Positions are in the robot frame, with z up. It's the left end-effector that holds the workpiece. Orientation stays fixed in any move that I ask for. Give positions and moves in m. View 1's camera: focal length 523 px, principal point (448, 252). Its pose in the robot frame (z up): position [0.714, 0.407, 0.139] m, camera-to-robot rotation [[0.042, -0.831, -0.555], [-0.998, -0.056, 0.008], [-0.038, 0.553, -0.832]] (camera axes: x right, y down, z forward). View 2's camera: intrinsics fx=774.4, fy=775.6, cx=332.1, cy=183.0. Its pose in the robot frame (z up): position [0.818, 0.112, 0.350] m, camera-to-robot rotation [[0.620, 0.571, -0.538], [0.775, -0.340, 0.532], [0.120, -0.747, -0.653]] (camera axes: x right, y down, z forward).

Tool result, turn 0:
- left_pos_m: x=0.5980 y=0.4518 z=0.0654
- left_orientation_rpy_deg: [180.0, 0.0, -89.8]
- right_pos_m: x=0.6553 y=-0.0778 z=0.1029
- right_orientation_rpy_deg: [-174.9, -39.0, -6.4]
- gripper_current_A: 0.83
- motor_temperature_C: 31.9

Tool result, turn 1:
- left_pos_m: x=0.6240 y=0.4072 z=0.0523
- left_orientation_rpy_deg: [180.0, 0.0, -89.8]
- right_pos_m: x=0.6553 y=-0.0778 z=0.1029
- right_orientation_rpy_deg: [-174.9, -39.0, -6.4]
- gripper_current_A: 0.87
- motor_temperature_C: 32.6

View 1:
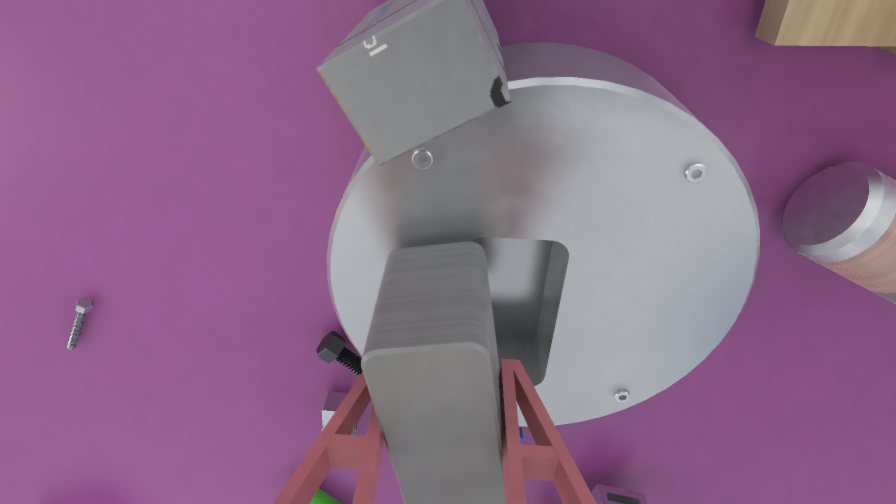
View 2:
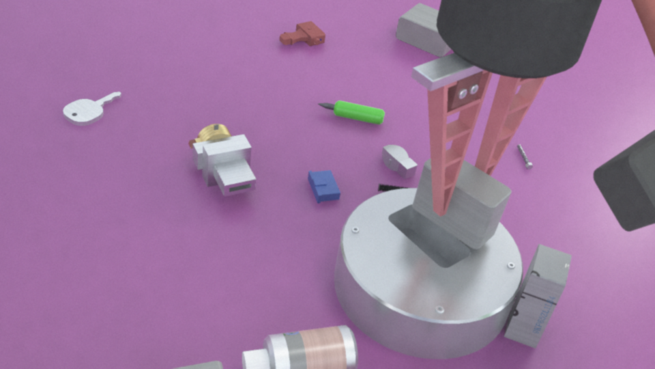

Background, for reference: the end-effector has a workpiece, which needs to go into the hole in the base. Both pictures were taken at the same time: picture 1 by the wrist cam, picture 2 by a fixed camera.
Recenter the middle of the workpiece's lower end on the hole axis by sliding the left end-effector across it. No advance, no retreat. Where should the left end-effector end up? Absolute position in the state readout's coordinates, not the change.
x=0.6213 y=0.3914 z=0.0523
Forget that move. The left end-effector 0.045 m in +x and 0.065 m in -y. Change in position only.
x=0.0450 y=-0.0650 z=0.0000
